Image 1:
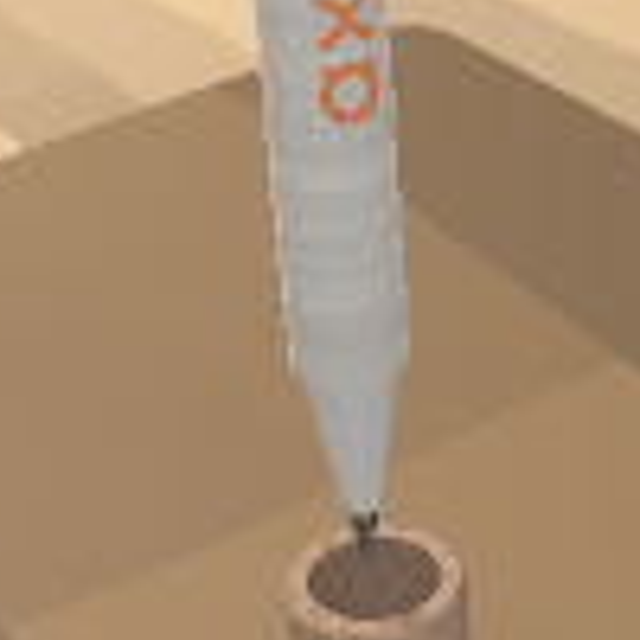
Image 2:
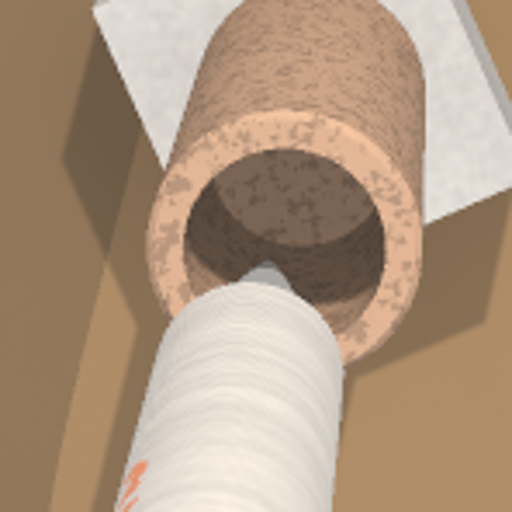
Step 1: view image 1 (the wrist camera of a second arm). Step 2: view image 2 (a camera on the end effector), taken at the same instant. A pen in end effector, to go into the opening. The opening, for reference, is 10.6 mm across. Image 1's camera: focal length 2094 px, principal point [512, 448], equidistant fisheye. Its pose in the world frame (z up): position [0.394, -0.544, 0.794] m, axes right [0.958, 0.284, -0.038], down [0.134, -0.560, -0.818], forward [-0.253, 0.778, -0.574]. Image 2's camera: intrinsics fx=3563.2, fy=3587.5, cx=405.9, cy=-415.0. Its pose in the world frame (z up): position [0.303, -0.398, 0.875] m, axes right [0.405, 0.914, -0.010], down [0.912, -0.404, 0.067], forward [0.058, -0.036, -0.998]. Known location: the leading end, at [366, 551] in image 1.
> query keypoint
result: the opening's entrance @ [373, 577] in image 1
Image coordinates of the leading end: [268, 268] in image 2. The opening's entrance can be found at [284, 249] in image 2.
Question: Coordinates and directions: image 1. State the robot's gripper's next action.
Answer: It's lined up and straight, so guide it straight in.
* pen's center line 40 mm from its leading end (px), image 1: [326, 85]
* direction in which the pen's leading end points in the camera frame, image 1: [0.03, 0.81, 0.58]
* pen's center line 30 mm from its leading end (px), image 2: [234, 457]
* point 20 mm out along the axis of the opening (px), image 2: [265, 358]
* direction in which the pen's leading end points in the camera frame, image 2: [0.01, -0.08, 1.00]
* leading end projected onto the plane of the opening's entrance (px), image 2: [271, 253]
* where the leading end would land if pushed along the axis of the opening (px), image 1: [369, 582]
